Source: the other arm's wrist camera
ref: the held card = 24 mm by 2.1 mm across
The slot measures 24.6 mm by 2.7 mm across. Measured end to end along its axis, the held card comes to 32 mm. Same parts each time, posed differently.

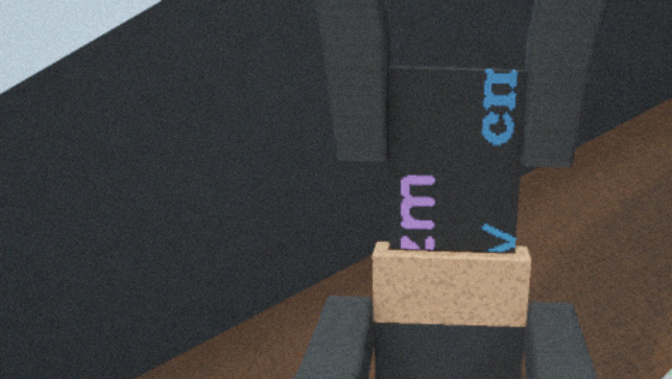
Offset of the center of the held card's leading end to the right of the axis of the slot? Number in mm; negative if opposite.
0.0
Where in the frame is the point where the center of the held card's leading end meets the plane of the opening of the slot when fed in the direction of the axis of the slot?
(451, 249)

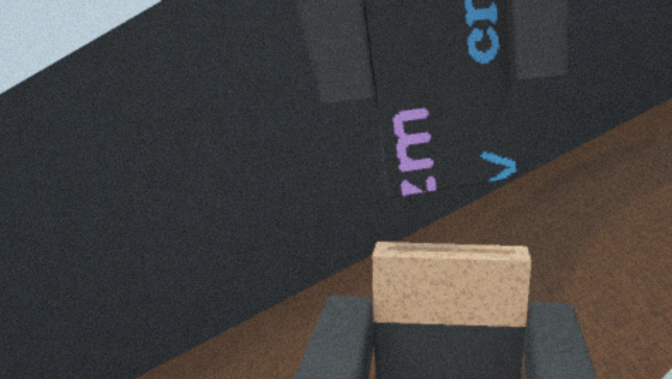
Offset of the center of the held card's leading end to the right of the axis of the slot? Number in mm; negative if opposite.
-0.2
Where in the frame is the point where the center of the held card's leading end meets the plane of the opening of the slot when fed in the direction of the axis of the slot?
(450, 254)

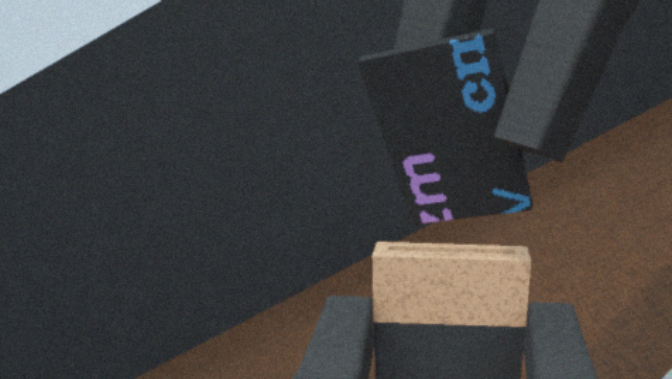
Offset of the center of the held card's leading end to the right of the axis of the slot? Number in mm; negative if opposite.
3.5
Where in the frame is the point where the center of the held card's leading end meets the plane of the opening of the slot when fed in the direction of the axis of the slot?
(469, 246)

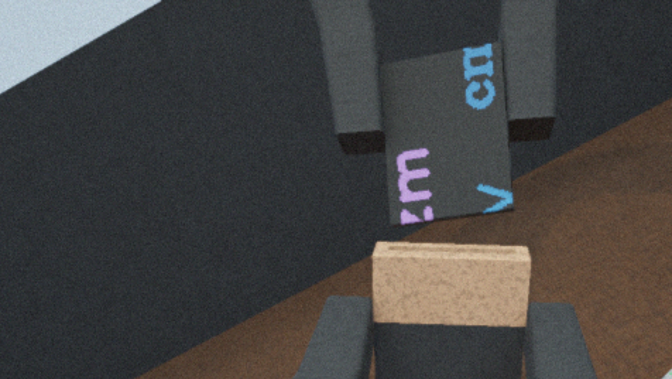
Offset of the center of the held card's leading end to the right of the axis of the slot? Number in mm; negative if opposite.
-0.2
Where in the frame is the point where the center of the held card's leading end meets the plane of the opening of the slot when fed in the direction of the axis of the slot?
(450, 246)

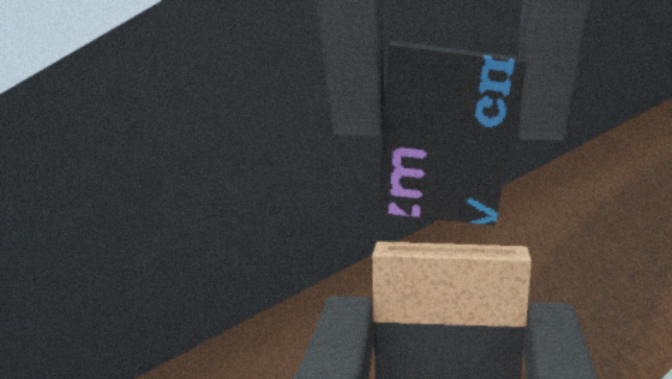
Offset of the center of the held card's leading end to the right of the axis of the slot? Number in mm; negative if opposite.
-3.2
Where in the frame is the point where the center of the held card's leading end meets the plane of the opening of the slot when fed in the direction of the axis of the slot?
(436, 233)

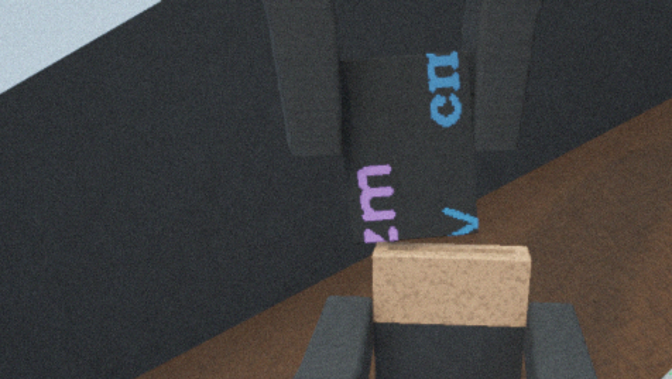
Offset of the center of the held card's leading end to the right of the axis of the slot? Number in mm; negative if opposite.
-7.0
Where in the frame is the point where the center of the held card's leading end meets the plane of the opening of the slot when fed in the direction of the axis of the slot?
(415, 246)

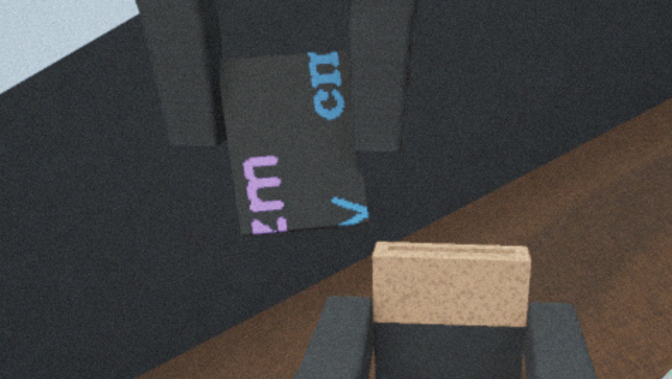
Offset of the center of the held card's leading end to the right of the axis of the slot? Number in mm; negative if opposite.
-27.8
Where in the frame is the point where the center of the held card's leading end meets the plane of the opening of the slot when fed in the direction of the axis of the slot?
(306, 245)

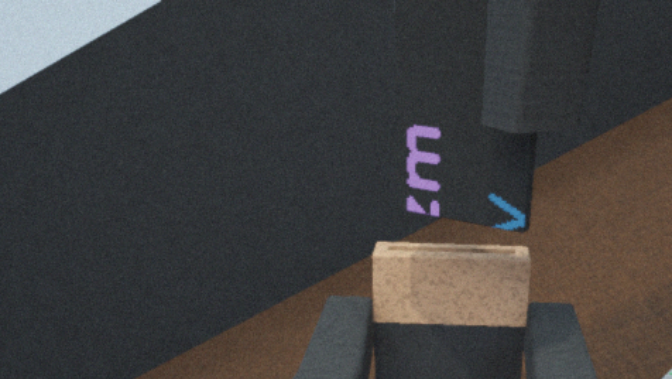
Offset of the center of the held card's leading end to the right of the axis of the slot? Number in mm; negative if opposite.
1.3
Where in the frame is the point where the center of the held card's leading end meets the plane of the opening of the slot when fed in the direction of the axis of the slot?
(457, 283)
